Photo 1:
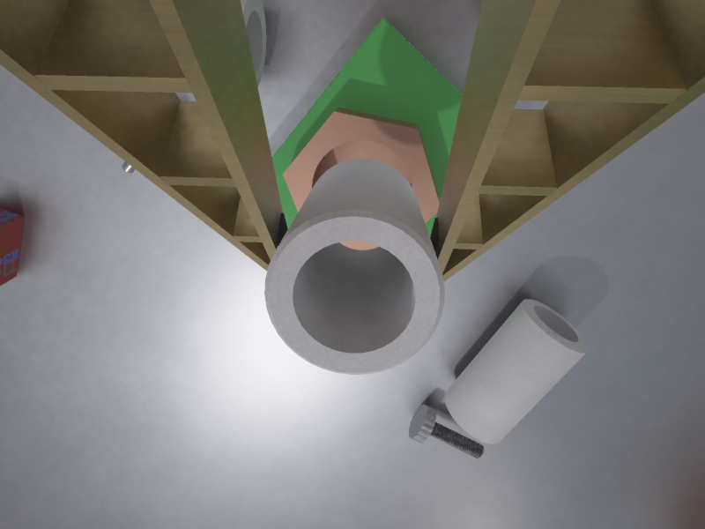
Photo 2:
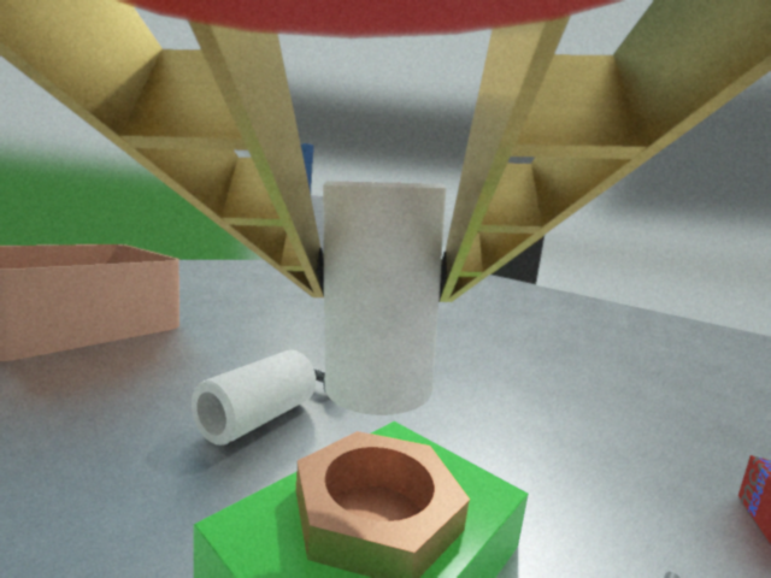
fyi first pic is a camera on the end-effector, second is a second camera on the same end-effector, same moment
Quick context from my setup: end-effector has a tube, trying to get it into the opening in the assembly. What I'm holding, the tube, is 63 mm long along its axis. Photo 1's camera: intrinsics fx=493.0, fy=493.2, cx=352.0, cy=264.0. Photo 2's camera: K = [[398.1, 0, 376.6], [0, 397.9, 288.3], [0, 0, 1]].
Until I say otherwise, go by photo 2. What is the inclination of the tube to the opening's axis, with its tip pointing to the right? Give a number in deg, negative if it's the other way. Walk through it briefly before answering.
Tip at (379, 385)
50 mm back along its center line: (383, 228)
If it were straight, that would be at (394, 228)
The difference has a component of 11.0 px to the left
At about 3.42 px/mm, that's 11.0 / 3.42 = 3.2 mm
Its tail end leans asin(3.2 / 50) = 4° that way, so its tip points to the right
Answer: 4
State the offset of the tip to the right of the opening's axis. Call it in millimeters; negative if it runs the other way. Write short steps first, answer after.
Tip at (379, 385), opening at (379, 479)
Gap along the axis ≈ 36.0 mm
Pushed straight in, it lands at (369, 483)
Its miss has a component of 10.2 px to the left
Scale that way ≈ 2.93 px/mm
Offset = 10.2 / 2.93 = 3.5 mm
Answer: -3.5
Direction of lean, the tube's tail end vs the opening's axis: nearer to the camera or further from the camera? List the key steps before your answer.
If it were straight, the tube would be seen about 65° from end-on
It's seen about 61° from end-on
Its tail end leans 65 - 61 = 4° nearer to the camera, so its tip points further from the camera
Answer: nearer
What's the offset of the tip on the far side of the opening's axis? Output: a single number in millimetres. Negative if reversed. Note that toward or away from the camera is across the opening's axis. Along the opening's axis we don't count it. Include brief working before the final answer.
Photo 2: tip at (379, 385), opening at (379, 479)
Photo 1: tip at (362, 214), opening at (361, 191)
Let g be the gap along the axis, d the offset away from photo 2's camera, and s the offset to the right in photo 2
s ≈ -3.5 mm
In photo 2 it looks 27.1 mm out along the axis: 0.8 g + 0.6 d + 0.01 s = 27.1
In photo 1 it looks 6.7 mm out along the axis: 0.29 g + 0.92 d + 0.26 s = 6.7
Solving: g = 36.3 mm, d = -3.2 mm
Answer: -3.2
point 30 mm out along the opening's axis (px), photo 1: (352, 216)
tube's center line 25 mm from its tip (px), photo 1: (359, 238)
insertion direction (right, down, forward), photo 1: [0.11, -0.41, 0.91]
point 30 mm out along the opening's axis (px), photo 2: (388, 399)
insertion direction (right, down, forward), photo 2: [-0.09, 0.98, 0.19]
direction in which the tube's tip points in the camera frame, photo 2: [-0.02, 0.97, 0.26]
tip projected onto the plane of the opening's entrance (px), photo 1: (371, 183)
